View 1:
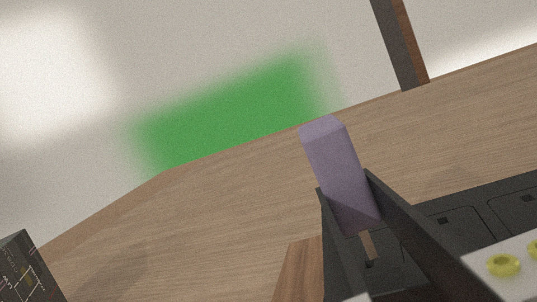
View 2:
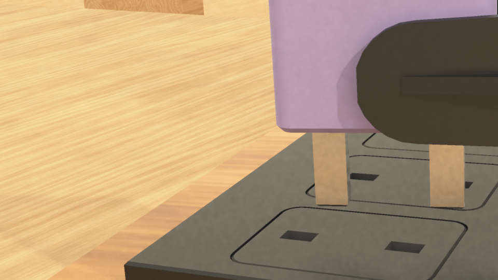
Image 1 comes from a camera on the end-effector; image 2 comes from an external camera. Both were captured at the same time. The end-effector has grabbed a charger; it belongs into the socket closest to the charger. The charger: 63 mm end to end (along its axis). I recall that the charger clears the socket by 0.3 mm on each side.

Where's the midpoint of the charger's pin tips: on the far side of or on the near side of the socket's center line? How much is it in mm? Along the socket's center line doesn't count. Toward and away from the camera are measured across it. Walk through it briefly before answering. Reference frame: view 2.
View 2: tip at [390, 204], socket at [350, 241]
View 1: tip at [367, 245], socket at [368, 251]
Let g be the gap along the axis, d the offset away from view 2's camera, and s the offset to the right in view 2
s ≈ 7.9 mm
In view 2 it looks 6.8 mm out along the axis: 0.93 g + 0.37 d - 0.01 s = 6.8
In view 1 it looks 0.8 mm across the axis (right is positive): 0.98 d + 0.18 s = 0.8
Solving: g = 7.6 mm, d = -0.6 mm
Answer: 0.6 mm to the near side

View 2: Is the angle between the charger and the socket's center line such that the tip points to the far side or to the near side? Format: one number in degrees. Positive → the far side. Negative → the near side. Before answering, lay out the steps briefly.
If it were straight, the charger would be seen about 70° from end-on
It's seen about 69° from end-on
Its tail end leans 70 - 69 = 1° to the near side, so its tip points to the far side
Answer: 1

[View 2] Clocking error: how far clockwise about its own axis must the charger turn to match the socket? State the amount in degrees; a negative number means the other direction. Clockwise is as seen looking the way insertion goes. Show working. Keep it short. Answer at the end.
Across its tip, its midline runs from [317, 203] to [464, 206]
Matched to the socket, that would run from [321, 198] to [462, 211]
So it's rolled about 11° counterclockwise
Answer: 11

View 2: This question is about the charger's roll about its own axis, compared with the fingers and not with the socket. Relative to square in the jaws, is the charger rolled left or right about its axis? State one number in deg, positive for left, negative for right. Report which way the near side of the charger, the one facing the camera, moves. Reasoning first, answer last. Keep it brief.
Across its tip, its midline runs from [317, 203] to [464, 206]
Square in the fingers, that would run from [317, 203] to [464, 205]
So it's rolled about 2° left
Answer: 2
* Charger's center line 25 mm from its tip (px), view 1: [348, 199]
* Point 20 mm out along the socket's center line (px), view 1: [354, 216]
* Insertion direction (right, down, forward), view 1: [0.39, 0.90, 0.18]
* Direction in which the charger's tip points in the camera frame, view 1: [0.40, 0.90, 0.18]
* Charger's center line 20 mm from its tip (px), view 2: [386, 104]
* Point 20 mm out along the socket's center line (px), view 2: [346, 144]
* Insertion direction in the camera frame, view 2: [0.07, 0.96, 0.28]
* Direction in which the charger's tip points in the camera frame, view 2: [0.07, 0.96, 0.29]
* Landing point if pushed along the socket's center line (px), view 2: [391, 241]
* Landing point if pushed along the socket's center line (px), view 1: [373, 259]

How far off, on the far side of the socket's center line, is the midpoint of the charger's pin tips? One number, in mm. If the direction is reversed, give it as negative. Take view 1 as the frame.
-7.9

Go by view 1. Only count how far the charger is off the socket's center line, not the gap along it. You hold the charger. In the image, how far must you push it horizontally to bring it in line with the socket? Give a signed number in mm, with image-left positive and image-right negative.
+0.8 mm

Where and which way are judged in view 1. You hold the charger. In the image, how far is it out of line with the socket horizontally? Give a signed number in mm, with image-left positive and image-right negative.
-0.8 mm
